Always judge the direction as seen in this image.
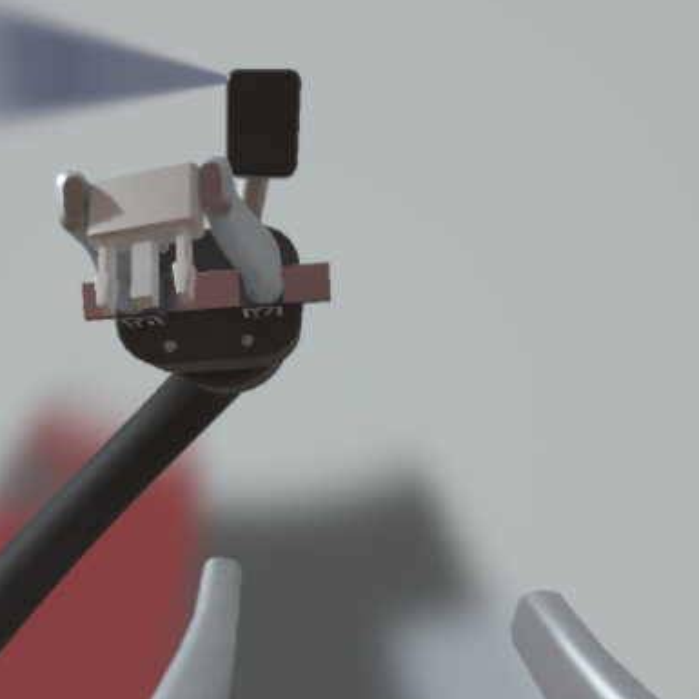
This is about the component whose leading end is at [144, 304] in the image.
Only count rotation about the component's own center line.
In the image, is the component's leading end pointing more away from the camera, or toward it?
Toward
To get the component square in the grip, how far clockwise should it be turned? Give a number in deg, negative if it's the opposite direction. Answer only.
6
